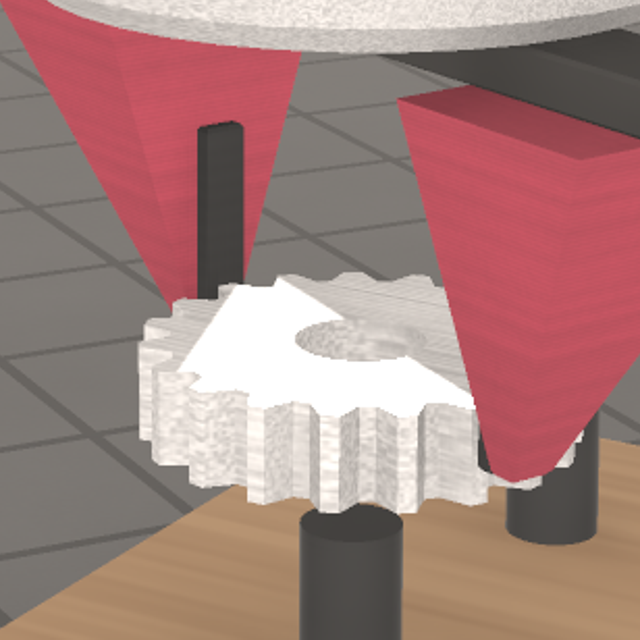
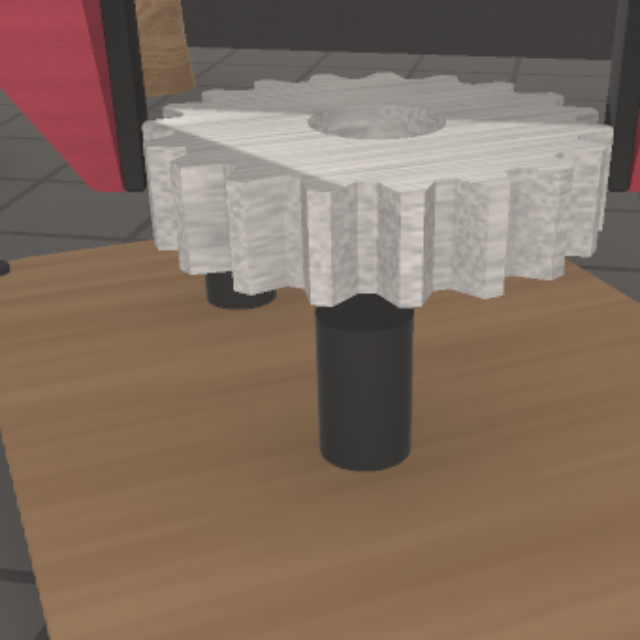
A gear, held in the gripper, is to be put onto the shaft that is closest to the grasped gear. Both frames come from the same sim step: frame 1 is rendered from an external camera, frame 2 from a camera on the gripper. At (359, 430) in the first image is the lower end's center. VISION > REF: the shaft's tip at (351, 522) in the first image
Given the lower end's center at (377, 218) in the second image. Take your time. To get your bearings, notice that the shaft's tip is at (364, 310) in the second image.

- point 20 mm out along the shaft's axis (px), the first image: (352, 358)
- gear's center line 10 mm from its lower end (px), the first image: (360, 348)
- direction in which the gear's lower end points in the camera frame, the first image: [0.00, 0.98, 0.18]
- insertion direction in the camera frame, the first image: [0.00, 0.98, 0.18]
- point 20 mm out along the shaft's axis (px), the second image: (363, 146)
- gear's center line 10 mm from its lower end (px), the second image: (377, 130)
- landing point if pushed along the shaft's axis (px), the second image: (377, 311)
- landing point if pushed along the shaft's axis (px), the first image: (359, 526)
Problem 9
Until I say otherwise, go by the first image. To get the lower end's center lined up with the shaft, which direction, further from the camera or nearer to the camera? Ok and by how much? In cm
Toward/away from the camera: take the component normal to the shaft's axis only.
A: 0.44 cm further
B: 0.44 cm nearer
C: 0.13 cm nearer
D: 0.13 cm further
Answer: D
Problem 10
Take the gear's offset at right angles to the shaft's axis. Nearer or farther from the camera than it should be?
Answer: nearer
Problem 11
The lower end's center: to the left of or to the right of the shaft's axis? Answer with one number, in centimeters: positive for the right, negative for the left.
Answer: 0.09
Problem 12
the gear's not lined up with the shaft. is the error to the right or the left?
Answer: to the right
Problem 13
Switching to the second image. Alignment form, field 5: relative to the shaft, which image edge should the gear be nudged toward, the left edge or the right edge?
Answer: Left edge
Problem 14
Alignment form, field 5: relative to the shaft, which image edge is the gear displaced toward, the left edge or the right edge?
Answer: Right edge
